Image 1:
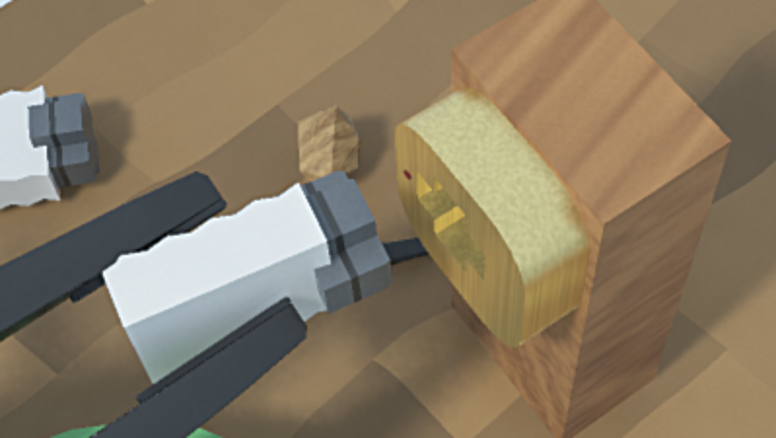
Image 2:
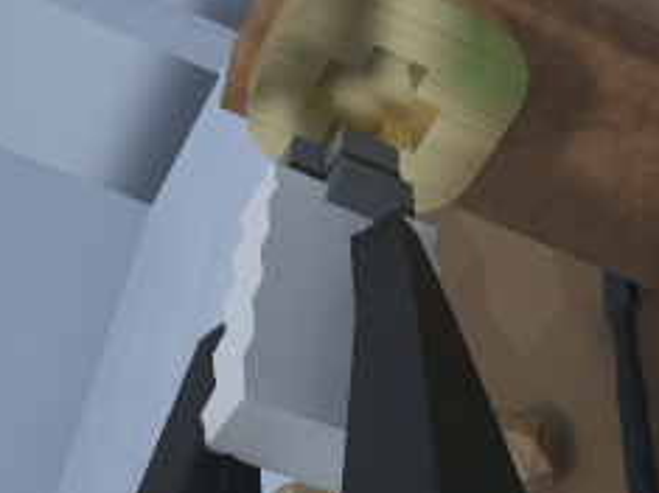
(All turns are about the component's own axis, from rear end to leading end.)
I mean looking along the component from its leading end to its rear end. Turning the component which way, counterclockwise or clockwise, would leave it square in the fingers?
Counterclockwise
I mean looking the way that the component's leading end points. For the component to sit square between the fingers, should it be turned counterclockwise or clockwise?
Clockwise
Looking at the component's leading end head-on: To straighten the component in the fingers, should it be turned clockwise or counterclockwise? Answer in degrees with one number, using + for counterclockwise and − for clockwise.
26
